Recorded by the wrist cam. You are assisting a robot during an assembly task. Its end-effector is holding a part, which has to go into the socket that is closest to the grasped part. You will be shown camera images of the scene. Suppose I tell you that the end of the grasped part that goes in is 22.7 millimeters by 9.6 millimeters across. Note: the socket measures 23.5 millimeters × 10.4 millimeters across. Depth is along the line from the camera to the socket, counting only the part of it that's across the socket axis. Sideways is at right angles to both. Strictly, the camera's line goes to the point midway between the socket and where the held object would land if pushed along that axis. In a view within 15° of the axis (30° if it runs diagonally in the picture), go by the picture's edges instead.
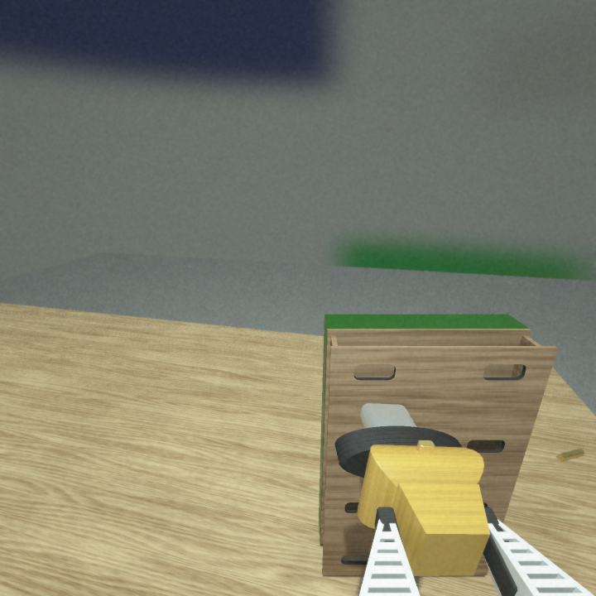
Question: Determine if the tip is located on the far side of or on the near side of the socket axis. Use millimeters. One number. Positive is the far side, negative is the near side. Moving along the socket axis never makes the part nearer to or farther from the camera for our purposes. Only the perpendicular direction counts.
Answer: 3.9
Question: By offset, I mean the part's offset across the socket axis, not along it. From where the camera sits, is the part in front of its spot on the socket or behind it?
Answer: behind
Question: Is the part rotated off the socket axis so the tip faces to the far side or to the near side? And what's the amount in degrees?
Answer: 0°
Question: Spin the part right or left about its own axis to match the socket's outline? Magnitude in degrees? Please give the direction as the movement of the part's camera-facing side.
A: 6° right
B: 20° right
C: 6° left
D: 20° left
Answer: C
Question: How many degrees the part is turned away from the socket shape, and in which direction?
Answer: 6° clockwise
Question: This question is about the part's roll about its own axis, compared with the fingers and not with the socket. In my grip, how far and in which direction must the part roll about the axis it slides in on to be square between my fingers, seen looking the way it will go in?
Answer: 6° counterclockwise
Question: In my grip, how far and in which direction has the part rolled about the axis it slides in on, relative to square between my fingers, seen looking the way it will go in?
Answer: 6° clockwise
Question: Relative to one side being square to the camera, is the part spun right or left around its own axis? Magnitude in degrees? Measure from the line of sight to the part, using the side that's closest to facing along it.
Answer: right, 31°
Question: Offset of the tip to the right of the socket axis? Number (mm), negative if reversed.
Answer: -3.2
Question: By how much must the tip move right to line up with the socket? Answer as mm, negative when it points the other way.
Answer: 3.2
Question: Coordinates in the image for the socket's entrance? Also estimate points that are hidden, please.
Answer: [374, 372]
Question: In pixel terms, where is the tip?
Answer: [382, 411]
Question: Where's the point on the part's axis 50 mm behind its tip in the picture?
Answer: [424, 500]
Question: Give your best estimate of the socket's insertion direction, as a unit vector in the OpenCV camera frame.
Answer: [0.00, -0.36, 0.93]
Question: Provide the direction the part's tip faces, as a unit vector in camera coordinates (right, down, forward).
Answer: [-0.07, -0.34, 0.94]
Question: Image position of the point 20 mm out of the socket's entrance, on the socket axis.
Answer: [382, 393]
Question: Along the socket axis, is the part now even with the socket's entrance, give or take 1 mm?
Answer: no
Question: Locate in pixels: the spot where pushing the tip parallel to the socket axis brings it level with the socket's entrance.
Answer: [371, 379]
